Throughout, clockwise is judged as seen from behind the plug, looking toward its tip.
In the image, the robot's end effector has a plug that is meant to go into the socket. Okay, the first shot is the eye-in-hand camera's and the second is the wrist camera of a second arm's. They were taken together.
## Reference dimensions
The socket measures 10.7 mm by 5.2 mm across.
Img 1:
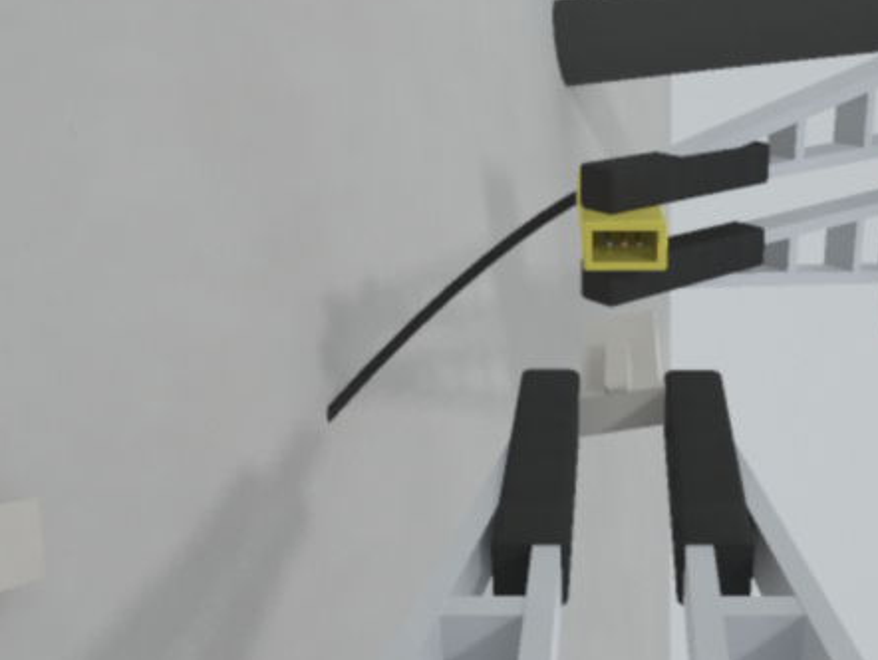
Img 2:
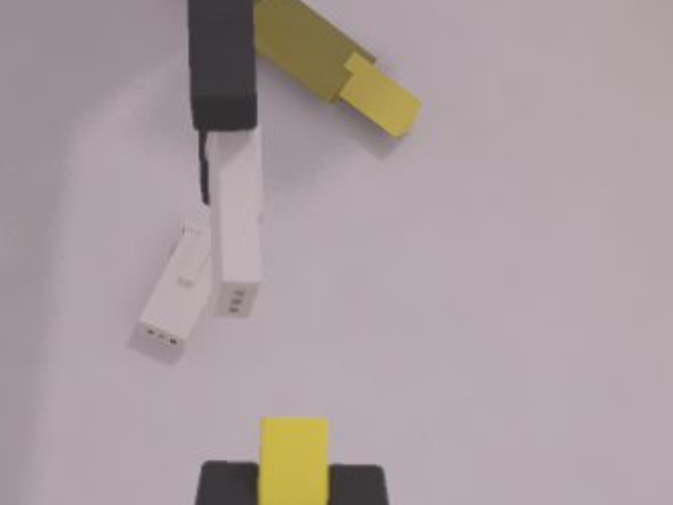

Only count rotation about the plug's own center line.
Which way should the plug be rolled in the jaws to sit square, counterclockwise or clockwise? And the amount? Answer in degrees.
Clockwise, 10°

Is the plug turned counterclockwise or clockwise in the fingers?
Counterclockwise

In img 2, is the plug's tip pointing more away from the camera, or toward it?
Toward
